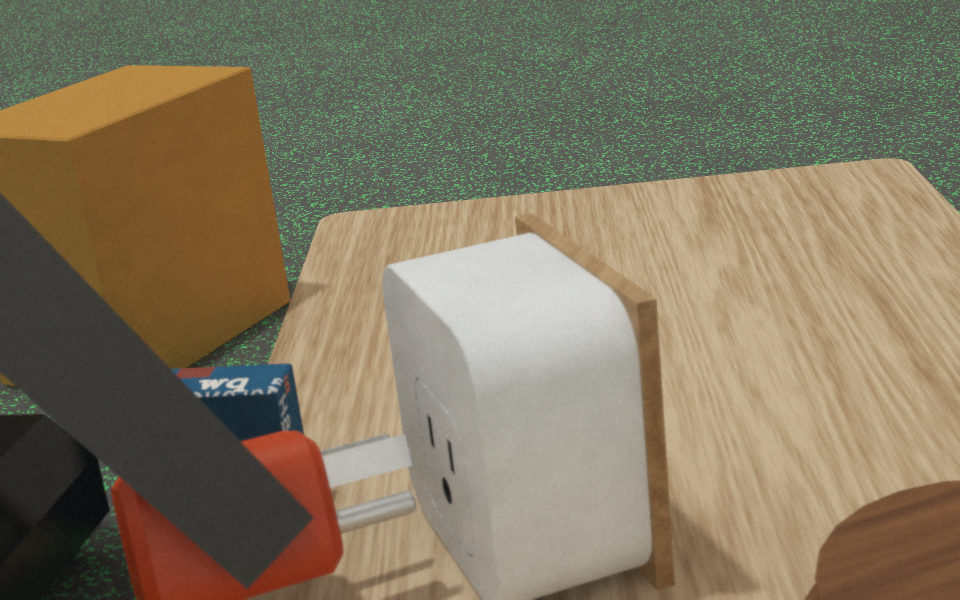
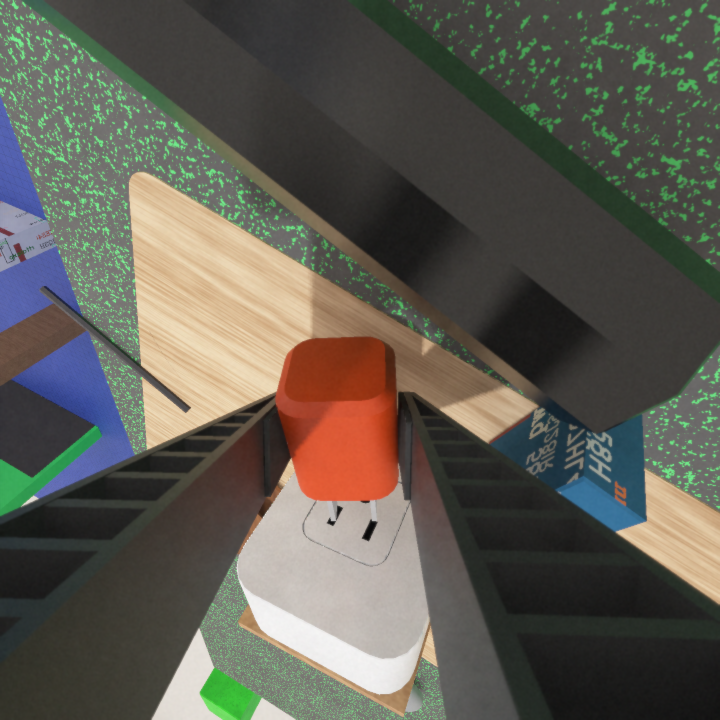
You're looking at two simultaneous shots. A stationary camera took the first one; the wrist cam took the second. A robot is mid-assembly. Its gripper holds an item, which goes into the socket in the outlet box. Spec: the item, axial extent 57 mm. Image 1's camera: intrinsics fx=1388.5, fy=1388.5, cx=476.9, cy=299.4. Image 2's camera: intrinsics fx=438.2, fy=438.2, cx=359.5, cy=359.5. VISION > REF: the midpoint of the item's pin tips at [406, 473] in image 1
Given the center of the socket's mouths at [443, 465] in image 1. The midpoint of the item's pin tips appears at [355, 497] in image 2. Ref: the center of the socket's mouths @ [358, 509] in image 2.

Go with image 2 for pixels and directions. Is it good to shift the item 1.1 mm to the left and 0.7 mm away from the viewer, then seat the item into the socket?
No. That move goes the wrong way. Tilt the item's tail end 4 degrees to the right, pivoting on its tip. Twist it 23 degrees clockwise, as seen from its tail end. Shift the item 1.1 mm to the right and 0.7 mm away from the viewer. Then slide it straight in.
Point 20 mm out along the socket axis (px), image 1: [350, 491]
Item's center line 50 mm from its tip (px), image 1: [162, 540]
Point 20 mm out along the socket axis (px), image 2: [357, 474]
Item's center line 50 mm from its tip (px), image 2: [339, 386]
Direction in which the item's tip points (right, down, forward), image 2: [0.07, 0.76, 0.64]
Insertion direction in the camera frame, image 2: [0.01, 0.76, 0.65]
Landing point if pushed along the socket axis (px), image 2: [355, 511]
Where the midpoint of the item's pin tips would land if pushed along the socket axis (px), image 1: [444, 462]
